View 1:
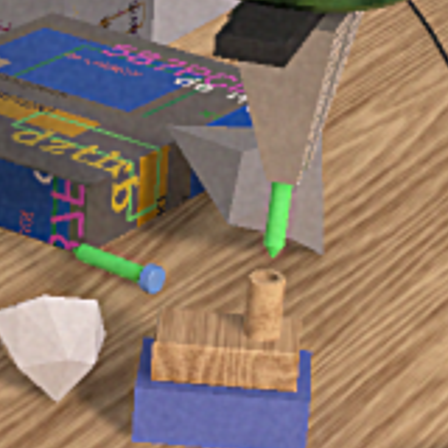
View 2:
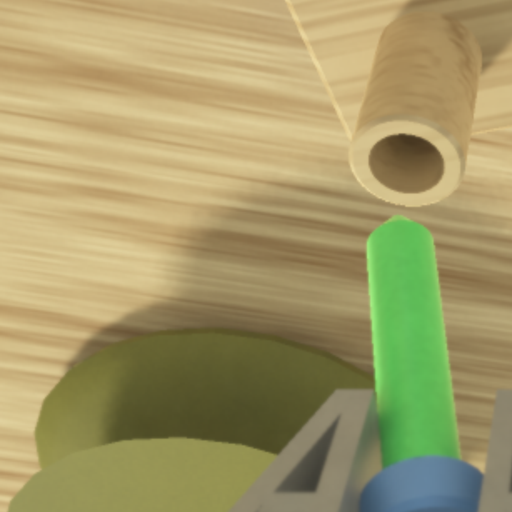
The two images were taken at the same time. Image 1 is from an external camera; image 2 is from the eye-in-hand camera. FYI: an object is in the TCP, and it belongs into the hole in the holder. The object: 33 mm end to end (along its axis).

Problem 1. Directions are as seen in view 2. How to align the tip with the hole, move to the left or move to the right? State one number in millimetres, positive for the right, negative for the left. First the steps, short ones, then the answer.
Tip at (397, 219), hole at (406, 164)
Gap along the axis ≈ 6.3 mm
Pushed straight in, it lands at (407, 173)
Its miss has a component of 2.9 px to the right
Scale that way ≈ 11.63 px/mm
Offset = 2.9 / 11.63 = 0.2 mm
Answer: -0.2
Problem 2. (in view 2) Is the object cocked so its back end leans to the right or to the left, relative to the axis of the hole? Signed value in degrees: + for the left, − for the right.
-11
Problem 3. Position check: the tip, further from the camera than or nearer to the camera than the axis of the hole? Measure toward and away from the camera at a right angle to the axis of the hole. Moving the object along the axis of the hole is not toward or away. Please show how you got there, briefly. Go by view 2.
View 2: tip at (397, 219), hole at (406, 164)
View 1: tip at (272, 256), hole at (266, 276)
Let g be the gap along the axis, d the offset away from view 2's camera, and s the offset to the right in view 2
s ≈ 0.2 mm
In view 2 it looks 4.7 mm out along the axis: 0.63 g + 0.78 d = 4.7
In view 1 it looks 5.6 mm out along the axis: 0.91 g - 0.2 d + 0.37 s = 5.6
Solving: g = 6.3 mm, d = 1.0 mm
Answer: further
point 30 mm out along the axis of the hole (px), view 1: (275, 174)
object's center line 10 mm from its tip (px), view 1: (277, 220)
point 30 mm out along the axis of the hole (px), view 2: (349, 429)
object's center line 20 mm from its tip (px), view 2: (415, 397)
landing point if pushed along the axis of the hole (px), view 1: (270, 277)
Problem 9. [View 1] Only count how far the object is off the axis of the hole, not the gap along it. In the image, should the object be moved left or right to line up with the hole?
Left
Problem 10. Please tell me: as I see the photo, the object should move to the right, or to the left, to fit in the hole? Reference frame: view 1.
To the left
